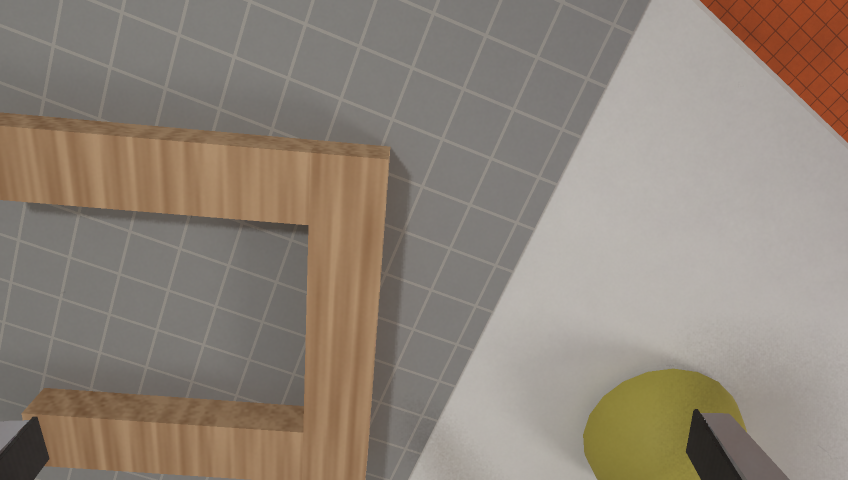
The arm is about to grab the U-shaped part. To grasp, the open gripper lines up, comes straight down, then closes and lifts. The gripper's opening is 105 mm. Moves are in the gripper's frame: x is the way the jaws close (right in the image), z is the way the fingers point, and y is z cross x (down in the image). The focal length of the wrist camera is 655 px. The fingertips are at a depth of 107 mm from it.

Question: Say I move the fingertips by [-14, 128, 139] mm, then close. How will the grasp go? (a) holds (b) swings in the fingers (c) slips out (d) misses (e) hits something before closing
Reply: e
